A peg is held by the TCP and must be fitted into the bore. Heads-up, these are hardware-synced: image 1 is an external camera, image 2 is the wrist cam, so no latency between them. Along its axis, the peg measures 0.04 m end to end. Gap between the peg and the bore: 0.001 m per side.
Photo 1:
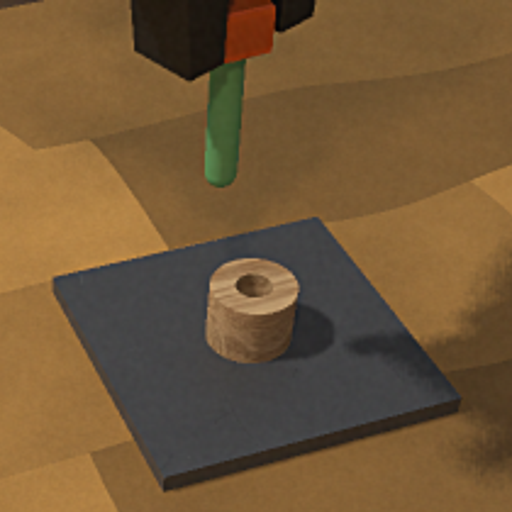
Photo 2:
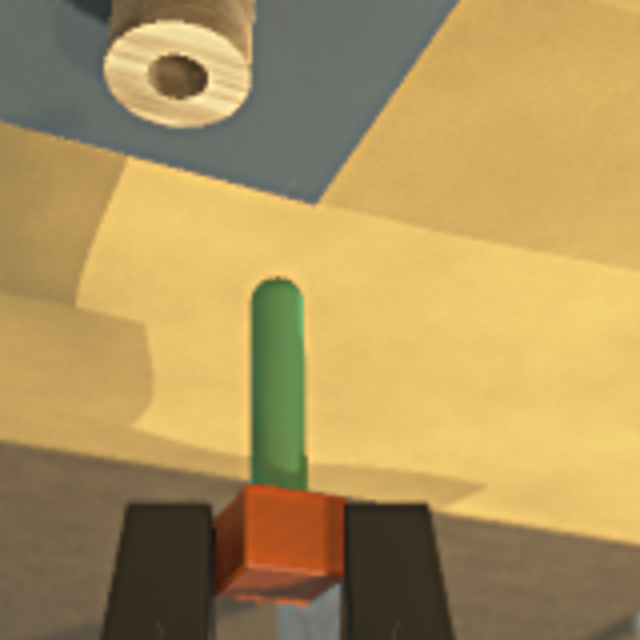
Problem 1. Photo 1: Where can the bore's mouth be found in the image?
x=254, y=285
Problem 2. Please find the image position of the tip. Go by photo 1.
x=220, y=184
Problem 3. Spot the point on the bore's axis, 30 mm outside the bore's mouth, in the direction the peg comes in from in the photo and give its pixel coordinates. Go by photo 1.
x=268, y=171
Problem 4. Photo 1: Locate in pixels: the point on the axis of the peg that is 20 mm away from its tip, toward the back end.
x=225, y=95
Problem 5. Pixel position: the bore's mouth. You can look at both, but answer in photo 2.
x=177, y=77
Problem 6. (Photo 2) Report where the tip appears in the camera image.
x=277, y=281
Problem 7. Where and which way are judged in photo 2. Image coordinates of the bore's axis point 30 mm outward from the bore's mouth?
x=161, y=256
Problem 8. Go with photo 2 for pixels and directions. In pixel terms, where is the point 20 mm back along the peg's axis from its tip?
x=277, y=424
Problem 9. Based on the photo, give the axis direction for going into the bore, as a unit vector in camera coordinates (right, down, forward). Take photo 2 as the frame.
[0.03, -0.89, 0.45]
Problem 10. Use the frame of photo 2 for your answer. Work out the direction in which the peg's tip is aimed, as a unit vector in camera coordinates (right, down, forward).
[-0.01, -0.90, 0.44]
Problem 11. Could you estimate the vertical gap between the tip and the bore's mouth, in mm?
33
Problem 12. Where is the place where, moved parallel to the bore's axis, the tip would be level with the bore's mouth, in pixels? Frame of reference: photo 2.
x=283, y=80
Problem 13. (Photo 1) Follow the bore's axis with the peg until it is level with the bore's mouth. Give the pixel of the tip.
x=207, y=313
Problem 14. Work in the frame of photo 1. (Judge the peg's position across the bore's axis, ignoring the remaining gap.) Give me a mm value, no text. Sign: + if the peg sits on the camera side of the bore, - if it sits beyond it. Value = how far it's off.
11
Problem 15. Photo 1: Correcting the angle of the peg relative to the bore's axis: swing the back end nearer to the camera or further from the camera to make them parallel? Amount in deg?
1° further
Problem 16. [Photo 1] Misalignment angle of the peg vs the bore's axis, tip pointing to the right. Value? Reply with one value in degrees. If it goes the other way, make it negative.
1
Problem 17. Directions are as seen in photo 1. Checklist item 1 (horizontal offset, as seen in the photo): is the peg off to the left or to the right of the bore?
Left
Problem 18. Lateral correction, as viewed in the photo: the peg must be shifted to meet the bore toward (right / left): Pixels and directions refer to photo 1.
Right
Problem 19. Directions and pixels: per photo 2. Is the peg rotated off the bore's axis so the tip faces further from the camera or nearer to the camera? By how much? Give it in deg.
0°
